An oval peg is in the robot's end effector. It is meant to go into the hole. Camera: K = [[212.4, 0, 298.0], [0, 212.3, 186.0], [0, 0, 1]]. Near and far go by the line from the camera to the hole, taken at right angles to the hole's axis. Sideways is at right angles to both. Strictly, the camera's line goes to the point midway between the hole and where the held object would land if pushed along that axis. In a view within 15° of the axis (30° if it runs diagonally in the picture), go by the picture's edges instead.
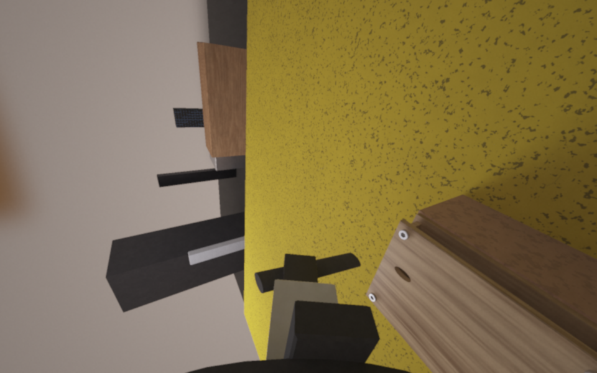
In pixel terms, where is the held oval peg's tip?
[354, 259]
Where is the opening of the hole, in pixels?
[402, 274]
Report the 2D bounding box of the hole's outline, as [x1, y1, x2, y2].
[394, 266, 410, 282]
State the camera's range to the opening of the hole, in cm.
14.3 cm
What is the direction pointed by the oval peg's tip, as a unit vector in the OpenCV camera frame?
[0.82, 0.03, 0.57]
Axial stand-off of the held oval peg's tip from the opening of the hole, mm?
23 mm
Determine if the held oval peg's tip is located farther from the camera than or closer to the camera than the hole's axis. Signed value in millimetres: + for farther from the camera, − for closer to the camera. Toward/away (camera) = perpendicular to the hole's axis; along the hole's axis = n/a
+3
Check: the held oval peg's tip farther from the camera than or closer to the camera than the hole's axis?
farther
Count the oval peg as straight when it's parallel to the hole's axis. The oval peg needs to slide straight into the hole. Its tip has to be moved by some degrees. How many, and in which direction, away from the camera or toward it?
10 degrees, toward the camera.
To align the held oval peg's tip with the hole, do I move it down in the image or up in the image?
down
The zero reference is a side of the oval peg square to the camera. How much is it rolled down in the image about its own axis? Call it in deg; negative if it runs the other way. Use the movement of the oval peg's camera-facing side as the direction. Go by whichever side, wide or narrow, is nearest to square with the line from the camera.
-36
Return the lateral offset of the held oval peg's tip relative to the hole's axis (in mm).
18
